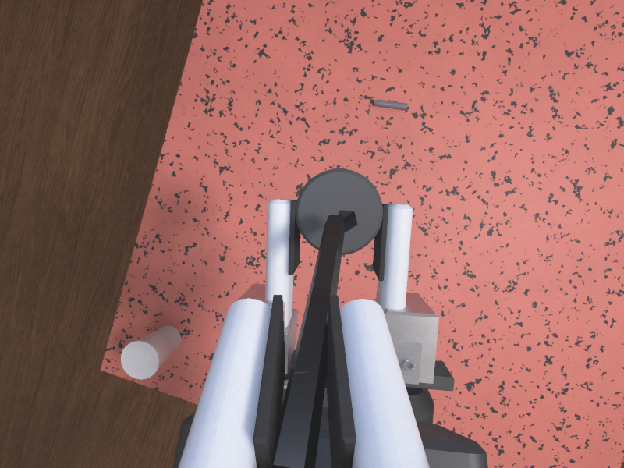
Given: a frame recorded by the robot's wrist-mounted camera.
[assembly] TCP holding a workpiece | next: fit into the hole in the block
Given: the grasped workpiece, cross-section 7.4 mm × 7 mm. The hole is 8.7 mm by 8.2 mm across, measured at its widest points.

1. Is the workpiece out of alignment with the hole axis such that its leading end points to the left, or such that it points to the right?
Right
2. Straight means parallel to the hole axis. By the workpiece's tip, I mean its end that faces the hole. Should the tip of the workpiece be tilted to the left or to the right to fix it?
The tip should be tilted to the left.
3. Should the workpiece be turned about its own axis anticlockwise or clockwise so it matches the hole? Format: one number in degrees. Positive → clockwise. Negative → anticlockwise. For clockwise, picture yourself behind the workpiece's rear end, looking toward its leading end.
-1
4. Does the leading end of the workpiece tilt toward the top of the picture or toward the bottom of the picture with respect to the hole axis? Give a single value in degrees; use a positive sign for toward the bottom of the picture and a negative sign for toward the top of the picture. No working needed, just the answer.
-20
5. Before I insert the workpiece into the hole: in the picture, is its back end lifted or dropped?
Dropped
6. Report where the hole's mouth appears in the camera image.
(346,220)
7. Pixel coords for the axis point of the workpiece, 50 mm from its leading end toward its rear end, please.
(315,331)
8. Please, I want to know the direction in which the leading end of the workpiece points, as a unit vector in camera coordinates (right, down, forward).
[0.15, -0.52, 0.84]
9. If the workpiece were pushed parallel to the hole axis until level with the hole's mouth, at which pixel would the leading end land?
(335,219)
